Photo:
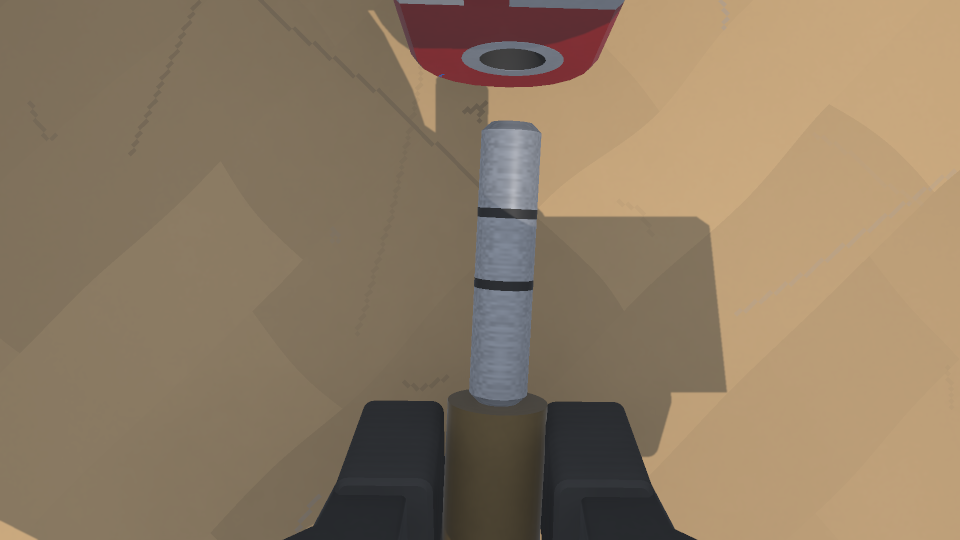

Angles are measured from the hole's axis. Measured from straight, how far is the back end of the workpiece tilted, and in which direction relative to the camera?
7°, away from the camera
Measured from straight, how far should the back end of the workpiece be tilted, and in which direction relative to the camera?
7°, toward the camera
